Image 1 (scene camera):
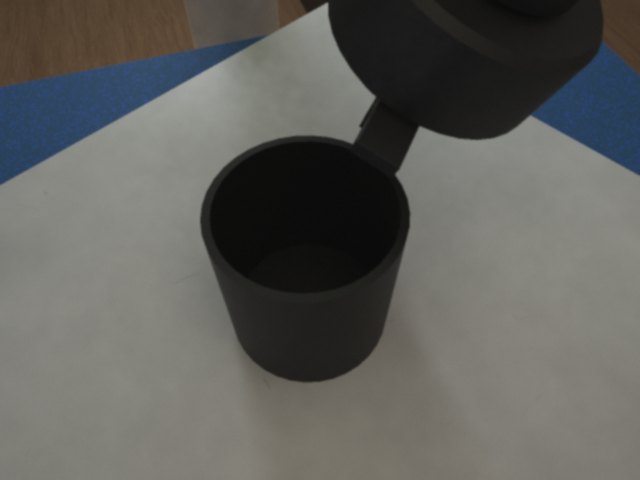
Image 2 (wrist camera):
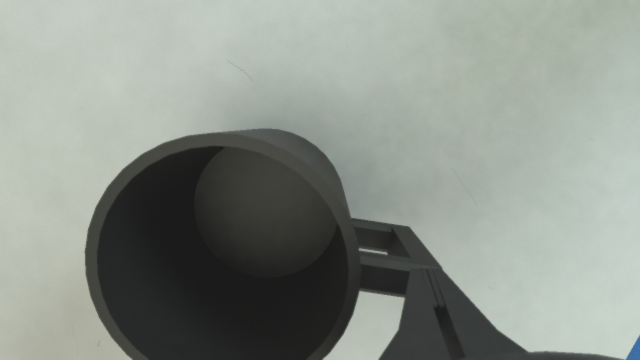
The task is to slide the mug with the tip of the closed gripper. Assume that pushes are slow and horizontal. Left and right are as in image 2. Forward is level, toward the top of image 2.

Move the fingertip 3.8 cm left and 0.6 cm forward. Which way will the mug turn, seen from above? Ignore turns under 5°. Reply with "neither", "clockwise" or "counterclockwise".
neither

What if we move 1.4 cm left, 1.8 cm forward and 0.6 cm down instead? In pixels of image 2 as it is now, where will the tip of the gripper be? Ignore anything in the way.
(375, 220)

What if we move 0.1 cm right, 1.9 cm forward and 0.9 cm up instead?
(438, 231)
